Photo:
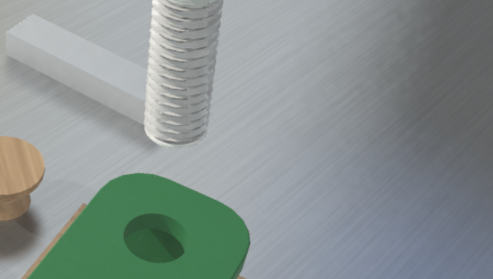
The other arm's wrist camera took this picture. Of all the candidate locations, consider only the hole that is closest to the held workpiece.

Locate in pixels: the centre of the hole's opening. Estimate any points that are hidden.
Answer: [156, 237]
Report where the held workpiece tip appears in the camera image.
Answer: [175, 130]
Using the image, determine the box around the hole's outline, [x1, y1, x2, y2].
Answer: [123, 213, 188, 263]
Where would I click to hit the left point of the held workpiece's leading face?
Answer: [144, 126]
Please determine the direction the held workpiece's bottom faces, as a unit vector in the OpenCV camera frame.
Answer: [-0.05, 0.74, 0.68]
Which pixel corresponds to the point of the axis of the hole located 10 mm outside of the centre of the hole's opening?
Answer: [162, 203]
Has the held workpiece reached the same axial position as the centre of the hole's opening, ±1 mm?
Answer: no
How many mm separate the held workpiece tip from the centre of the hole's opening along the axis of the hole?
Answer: 22.9 mm
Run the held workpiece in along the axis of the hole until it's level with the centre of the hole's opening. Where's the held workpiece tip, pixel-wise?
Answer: [159, 213]
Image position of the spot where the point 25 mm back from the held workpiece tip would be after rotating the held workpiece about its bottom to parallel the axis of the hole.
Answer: [196, 17]
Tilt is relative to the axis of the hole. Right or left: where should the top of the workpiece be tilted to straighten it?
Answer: right
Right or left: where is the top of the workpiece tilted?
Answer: left
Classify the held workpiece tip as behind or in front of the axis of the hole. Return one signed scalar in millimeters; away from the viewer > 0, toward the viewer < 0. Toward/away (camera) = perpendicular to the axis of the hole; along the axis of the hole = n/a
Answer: 6.6
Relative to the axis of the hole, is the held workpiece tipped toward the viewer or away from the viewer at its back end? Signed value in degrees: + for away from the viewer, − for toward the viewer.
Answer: 3
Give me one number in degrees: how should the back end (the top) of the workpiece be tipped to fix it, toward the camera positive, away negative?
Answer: +3°
